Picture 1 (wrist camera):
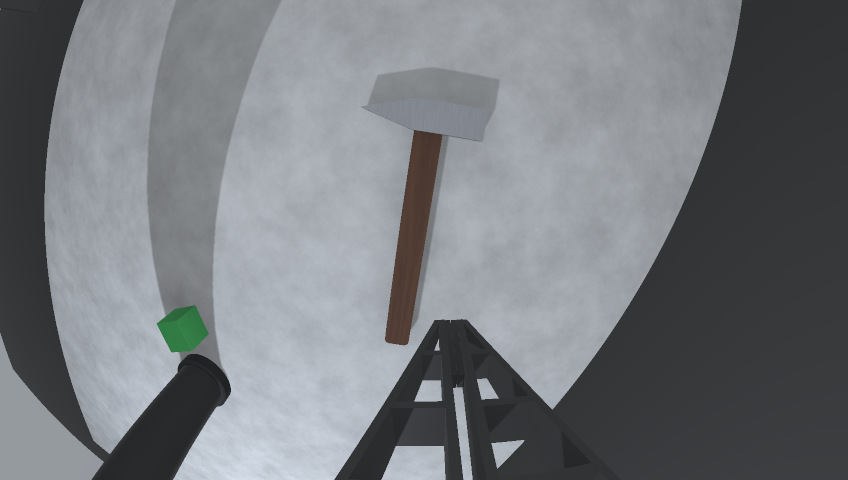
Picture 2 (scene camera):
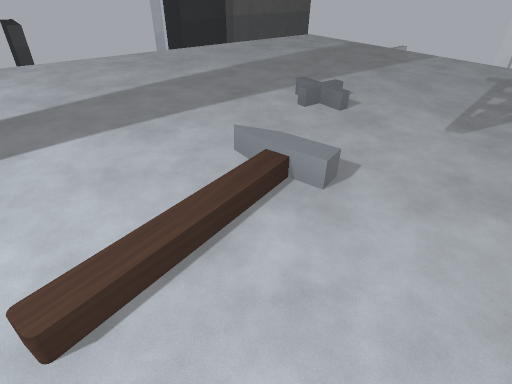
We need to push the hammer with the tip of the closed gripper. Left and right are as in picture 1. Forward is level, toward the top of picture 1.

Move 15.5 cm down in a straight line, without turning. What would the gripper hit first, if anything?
Nothing
